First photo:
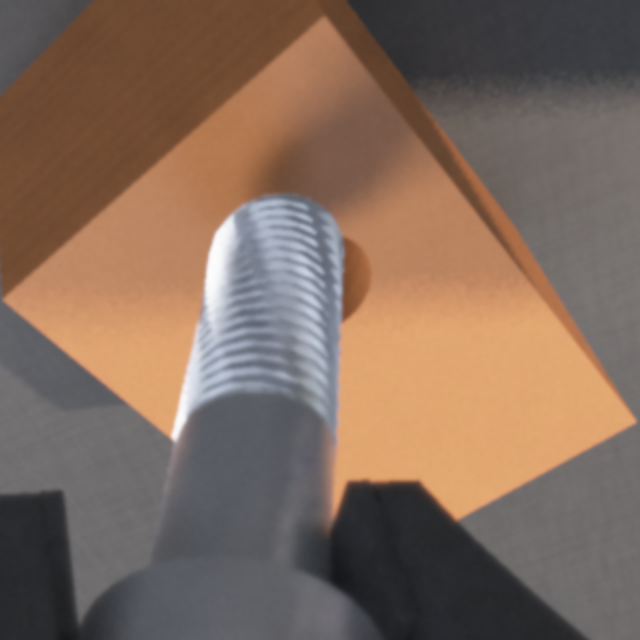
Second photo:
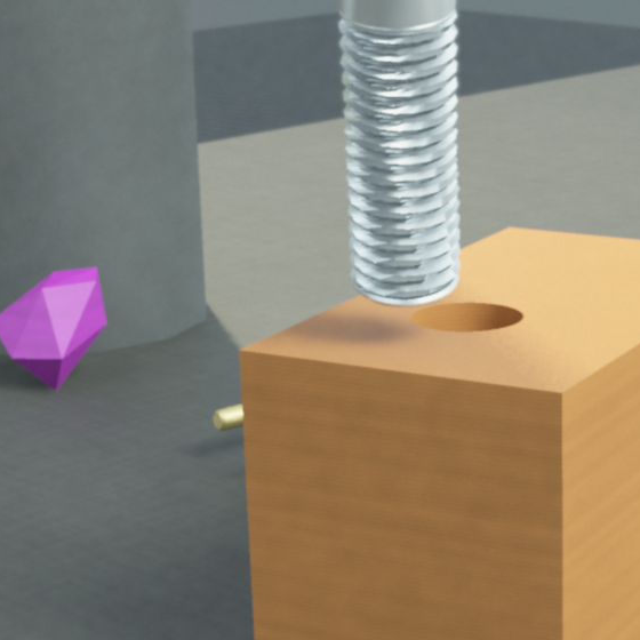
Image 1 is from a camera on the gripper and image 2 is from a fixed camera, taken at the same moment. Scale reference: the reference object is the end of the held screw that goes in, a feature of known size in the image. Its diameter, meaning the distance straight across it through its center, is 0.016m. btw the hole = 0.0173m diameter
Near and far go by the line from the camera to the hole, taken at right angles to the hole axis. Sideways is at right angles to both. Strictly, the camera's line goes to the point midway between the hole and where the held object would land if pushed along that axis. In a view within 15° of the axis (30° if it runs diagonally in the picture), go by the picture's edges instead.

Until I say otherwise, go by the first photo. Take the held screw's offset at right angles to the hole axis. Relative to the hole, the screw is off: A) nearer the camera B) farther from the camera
A

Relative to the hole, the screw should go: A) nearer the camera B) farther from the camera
B

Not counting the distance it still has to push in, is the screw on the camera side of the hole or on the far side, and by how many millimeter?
On the camera side, 14.1 mm.

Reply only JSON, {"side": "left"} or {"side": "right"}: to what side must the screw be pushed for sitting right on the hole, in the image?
{"side": "right"}

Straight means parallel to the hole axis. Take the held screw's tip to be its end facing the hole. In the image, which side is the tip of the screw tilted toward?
Right

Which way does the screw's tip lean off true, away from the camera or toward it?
Away

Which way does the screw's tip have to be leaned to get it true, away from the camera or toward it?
Toward
